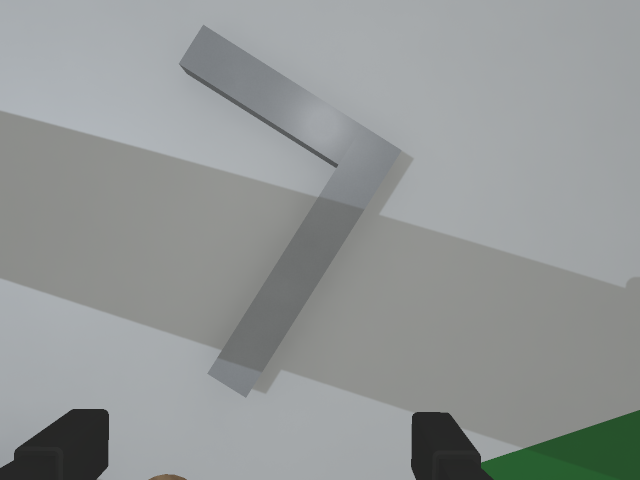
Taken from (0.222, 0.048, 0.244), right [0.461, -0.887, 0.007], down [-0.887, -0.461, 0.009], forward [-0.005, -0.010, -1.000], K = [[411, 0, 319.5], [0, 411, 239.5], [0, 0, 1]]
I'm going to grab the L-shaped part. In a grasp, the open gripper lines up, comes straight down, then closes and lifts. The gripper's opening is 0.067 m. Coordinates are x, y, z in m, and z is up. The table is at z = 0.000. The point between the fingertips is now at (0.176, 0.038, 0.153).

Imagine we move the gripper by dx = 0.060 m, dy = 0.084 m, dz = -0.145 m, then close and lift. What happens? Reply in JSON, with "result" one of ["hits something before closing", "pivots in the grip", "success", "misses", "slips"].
{"result": "misses"}

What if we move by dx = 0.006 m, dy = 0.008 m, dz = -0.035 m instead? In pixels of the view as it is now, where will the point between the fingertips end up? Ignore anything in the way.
(263, 353)
